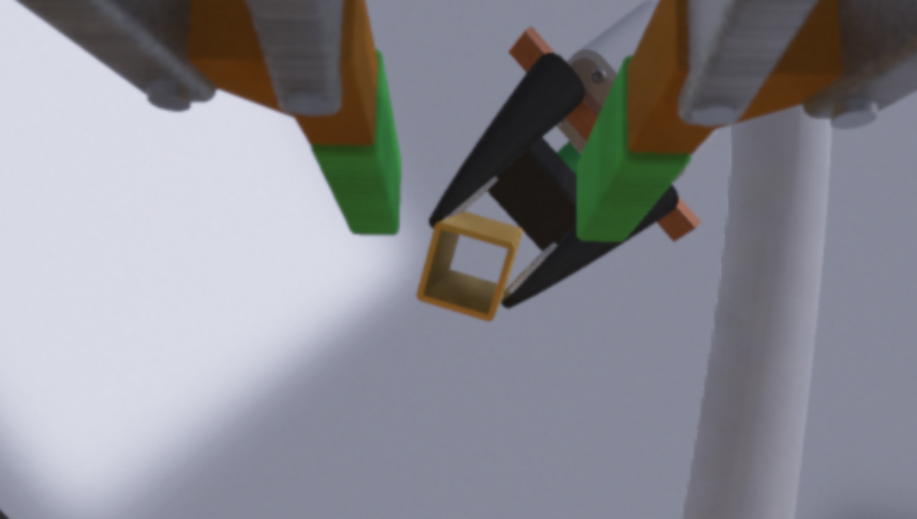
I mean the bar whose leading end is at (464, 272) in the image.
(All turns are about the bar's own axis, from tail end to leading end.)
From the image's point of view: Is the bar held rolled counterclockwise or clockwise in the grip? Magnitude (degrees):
32° counterclockwise
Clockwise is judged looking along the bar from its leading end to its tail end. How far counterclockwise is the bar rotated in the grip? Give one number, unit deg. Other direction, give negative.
32
